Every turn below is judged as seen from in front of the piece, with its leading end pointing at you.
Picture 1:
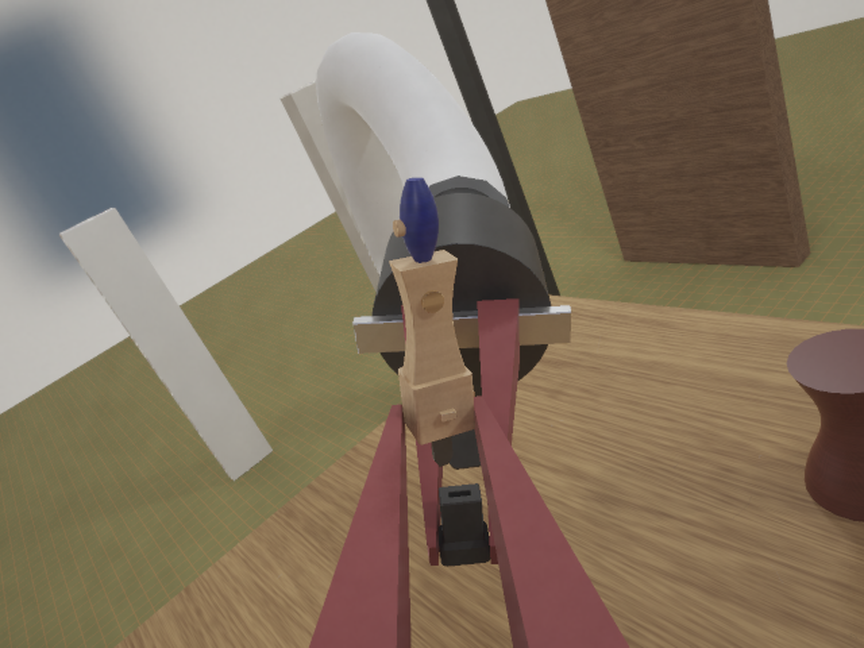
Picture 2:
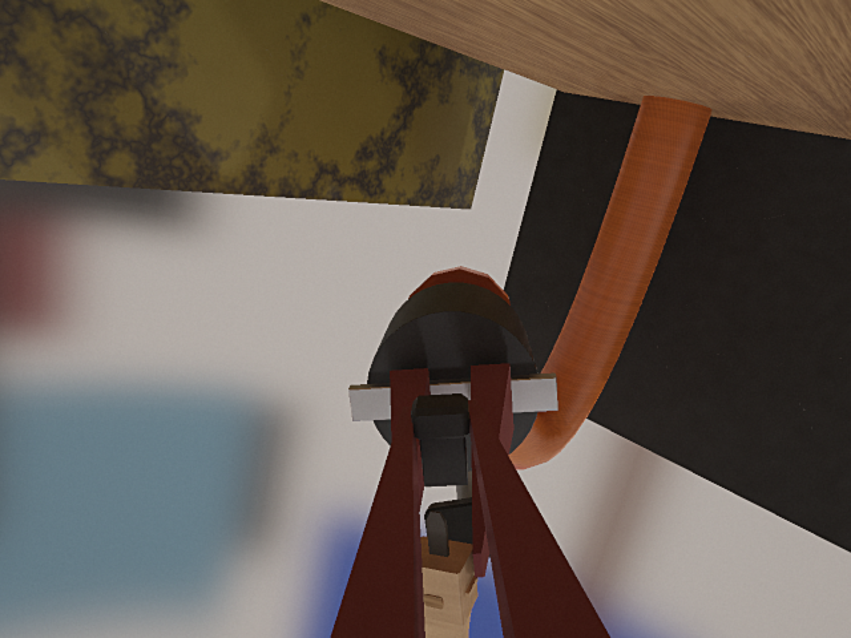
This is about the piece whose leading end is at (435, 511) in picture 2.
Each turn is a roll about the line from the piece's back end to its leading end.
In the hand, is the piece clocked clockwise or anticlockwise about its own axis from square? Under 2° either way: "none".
Clockwise

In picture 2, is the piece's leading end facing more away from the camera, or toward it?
Toward
